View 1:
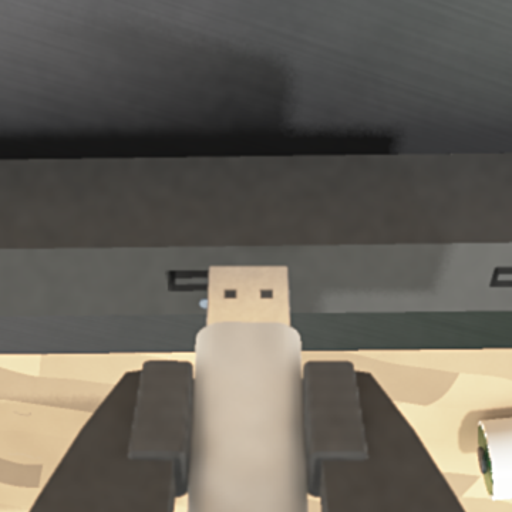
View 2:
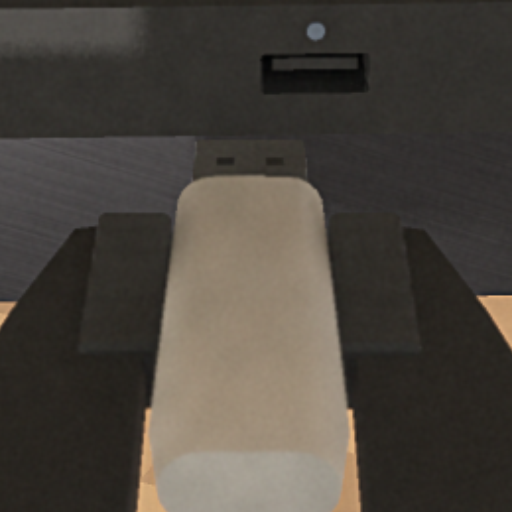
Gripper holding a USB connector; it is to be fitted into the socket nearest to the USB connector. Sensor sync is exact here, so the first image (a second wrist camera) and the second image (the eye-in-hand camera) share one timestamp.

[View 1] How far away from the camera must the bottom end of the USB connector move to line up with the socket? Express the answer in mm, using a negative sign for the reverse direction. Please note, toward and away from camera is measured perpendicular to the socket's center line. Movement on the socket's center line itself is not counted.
7.8

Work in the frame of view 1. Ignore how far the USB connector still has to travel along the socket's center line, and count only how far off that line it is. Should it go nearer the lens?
No

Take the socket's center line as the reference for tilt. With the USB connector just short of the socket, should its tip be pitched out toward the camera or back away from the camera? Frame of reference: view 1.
Back away from the camera

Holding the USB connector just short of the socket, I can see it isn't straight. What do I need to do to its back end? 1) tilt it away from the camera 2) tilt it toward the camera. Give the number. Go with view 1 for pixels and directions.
2

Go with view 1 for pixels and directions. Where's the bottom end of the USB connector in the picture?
[248, 275]

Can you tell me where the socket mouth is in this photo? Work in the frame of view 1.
[203, 280]

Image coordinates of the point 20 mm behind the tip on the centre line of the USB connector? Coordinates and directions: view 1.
[248, 383]

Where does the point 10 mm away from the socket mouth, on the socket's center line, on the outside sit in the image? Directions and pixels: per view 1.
[201, 326]

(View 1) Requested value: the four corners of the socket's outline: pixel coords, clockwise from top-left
[164, 270], [241, 269], [241, 290], [167, 291]

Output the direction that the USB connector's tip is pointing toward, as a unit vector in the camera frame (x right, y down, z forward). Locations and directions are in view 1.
[0.00, -0.77, 0.64]

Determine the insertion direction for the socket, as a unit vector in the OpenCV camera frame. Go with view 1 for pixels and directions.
[0.00, -0.74, 0.67]

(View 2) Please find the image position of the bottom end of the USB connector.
[250, 157]

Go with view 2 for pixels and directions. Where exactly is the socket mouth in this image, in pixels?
[315, 73]

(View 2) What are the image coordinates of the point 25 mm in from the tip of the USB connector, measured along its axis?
[249, 274]

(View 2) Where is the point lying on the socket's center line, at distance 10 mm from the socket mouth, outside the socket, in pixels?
[319, 111]

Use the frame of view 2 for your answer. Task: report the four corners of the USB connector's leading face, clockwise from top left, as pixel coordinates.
[196, 138], [304, 139], [303, 175], [196, 175]

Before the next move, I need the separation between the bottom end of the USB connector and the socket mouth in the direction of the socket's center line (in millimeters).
6.2

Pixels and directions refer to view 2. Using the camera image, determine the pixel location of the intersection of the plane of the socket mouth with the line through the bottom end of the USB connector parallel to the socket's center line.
[250, 132]

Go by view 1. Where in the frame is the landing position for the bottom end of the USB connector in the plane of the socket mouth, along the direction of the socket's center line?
[248, 247]

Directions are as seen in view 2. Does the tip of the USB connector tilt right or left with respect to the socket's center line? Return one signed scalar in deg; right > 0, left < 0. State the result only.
0

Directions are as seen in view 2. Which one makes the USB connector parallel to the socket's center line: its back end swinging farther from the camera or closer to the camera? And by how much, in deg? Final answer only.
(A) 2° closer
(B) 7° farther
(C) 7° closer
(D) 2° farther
D
